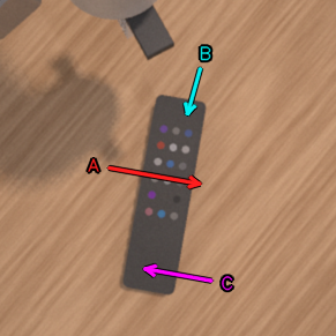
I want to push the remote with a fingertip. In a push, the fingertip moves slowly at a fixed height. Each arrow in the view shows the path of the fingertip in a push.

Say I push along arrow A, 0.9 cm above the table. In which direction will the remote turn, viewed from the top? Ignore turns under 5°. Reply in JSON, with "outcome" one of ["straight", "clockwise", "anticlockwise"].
{"outcome": "clockwise"}
